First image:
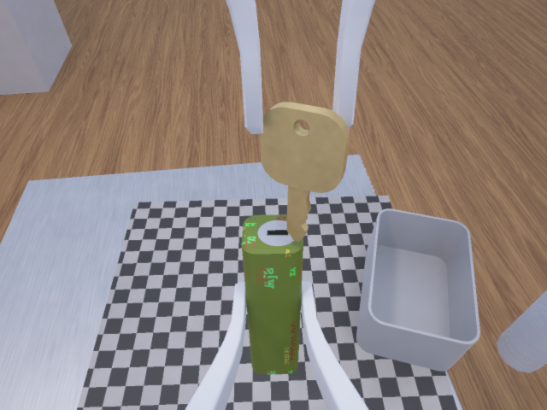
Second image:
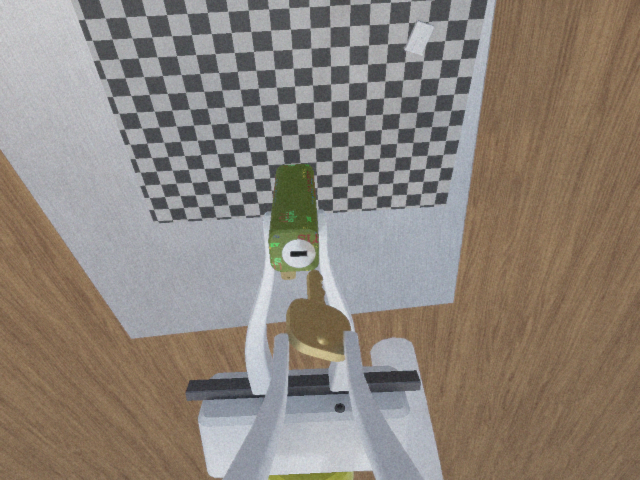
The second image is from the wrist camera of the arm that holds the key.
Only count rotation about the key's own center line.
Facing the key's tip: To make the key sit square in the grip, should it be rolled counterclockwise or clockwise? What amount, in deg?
clockwise, 25.2°
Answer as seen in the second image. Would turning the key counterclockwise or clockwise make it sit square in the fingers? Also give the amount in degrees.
counterclockwise, 25.2°
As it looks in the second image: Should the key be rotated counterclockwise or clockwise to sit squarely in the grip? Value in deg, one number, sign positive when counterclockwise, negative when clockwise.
25.2
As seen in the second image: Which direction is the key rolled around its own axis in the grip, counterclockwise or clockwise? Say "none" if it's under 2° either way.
clockwise
